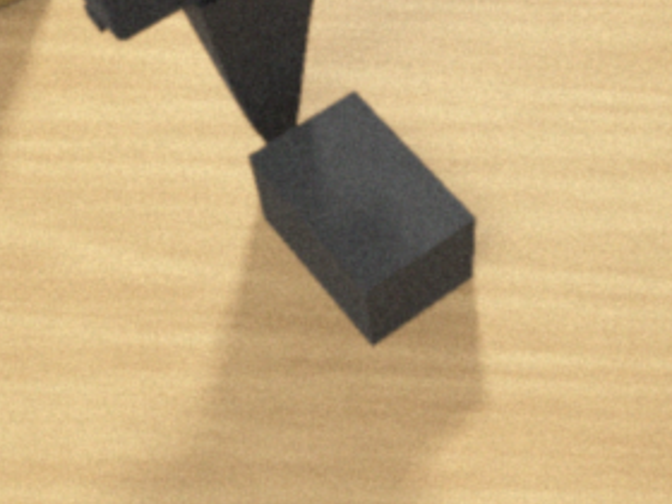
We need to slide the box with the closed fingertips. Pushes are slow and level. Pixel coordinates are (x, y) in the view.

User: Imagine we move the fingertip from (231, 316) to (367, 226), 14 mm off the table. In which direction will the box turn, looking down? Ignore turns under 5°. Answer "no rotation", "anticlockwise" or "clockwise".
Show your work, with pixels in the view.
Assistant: In the view, it goes mostly right.
The center of mass is at (363, 218). Projected to the push's height, it's at (364, 228).
The push's line passes through the center of mass.
Pushing right, through the center of mass, slides it with almost no turn.
Answer: no rotation
